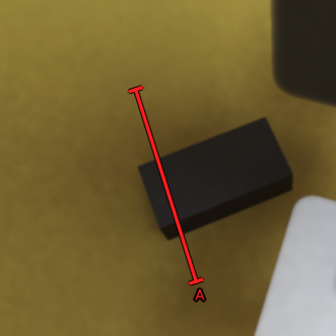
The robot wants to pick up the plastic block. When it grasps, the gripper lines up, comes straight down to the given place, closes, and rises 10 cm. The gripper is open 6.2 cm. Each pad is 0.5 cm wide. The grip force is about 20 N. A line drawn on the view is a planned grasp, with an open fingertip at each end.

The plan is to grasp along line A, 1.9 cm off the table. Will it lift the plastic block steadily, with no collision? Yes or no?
No
